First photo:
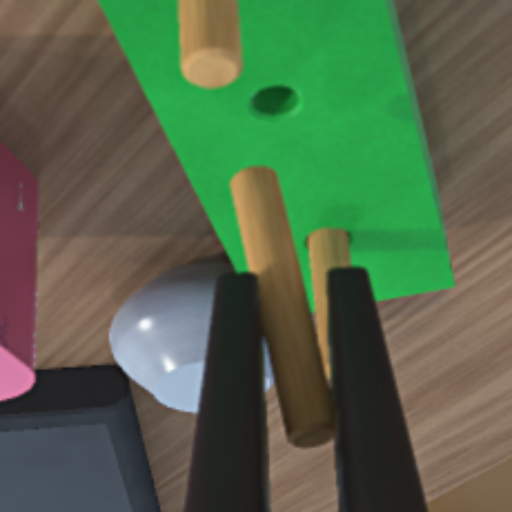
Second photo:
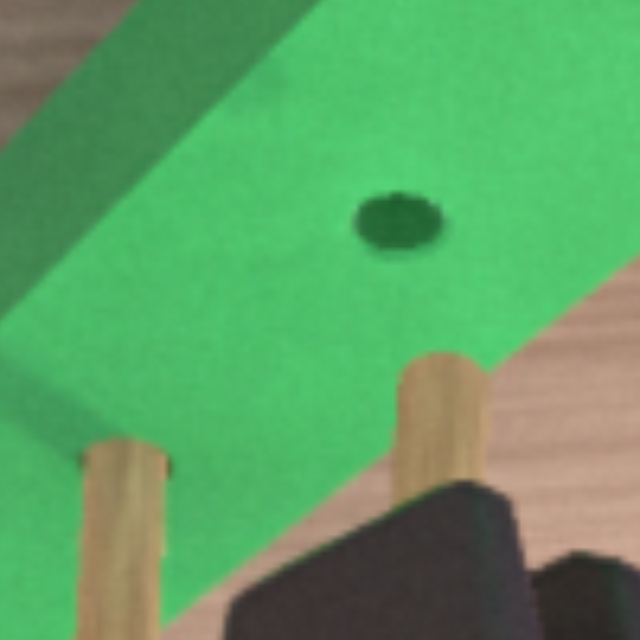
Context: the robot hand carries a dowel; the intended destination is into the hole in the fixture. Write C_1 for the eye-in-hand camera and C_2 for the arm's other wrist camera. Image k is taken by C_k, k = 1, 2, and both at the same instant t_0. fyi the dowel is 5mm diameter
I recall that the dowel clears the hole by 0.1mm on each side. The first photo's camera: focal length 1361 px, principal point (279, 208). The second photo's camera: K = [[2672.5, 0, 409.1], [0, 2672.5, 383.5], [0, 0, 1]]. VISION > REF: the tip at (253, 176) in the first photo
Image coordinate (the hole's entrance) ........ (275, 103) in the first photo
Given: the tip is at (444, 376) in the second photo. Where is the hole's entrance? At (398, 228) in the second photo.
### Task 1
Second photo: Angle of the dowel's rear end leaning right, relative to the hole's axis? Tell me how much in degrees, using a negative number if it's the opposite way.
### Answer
-4

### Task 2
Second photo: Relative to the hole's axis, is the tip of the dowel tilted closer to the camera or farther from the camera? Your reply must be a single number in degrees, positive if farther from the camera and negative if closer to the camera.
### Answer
6

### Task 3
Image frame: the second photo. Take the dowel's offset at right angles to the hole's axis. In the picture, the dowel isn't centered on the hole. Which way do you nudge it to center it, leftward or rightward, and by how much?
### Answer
Leftward, 2.3 mm

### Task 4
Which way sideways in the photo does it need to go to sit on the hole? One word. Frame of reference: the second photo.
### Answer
left

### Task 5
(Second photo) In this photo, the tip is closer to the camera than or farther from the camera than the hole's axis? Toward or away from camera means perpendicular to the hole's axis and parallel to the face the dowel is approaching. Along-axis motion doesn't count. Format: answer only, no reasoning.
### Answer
Farther
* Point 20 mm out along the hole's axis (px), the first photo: (290, 264)
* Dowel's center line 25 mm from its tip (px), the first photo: (304, 394)
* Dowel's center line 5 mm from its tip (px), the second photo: (440, 447)
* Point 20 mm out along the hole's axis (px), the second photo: (404, 532)
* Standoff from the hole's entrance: 8.9 mm
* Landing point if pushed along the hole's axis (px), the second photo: (440, 248)
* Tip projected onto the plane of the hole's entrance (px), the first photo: (247, 108)

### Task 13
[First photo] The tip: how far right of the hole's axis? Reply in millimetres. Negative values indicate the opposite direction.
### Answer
-3.0

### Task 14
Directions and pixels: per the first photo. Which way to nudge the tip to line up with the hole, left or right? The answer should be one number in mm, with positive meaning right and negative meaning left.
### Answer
3.0
